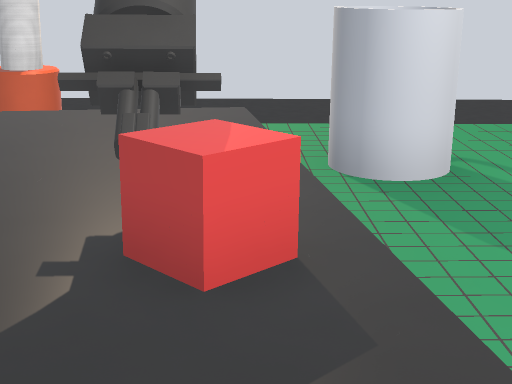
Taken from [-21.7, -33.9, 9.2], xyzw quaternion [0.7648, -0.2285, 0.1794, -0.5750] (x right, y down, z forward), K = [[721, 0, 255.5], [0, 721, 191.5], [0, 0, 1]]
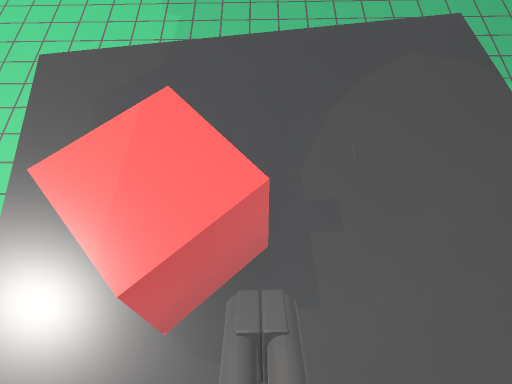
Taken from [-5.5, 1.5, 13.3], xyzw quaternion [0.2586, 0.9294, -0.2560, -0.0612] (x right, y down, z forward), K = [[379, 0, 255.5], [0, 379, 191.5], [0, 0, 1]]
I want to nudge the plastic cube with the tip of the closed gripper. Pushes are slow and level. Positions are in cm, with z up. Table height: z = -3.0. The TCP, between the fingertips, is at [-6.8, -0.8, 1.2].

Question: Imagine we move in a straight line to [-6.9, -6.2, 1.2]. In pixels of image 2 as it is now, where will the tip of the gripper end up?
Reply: [189, 189]

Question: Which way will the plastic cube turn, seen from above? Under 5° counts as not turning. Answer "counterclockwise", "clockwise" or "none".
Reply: counterclockwise

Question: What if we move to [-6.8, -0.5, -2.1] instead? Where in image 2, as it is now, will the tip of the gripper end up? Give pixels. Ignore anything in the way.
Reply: [266, 342]

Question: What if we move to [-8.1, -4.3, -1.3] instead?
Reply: [244, 238]

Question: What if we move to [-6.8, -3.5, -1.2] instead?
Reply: [227, 270]
